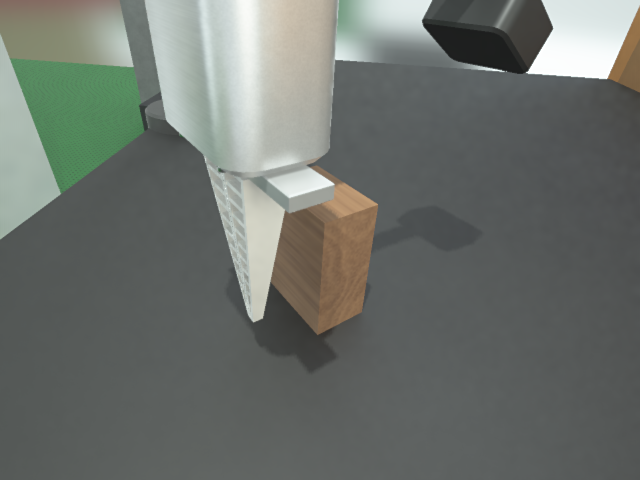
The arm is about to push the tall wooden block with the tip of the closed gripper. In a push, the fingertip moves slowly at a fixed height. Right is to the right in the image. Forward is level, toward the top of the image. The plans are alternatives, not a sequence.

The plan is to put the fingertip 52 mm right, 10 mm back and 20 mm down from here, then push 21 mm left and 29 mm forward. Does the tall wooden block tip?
No

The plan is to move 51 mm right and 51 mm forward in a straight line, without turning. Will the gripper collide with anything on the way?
Yes.

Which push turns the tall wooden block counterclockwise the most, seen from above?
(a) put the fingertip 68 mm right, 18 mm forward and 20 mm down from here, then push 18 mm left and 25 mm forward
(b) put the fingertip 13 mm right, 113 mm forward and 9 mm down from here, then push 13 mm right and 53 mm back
(a)
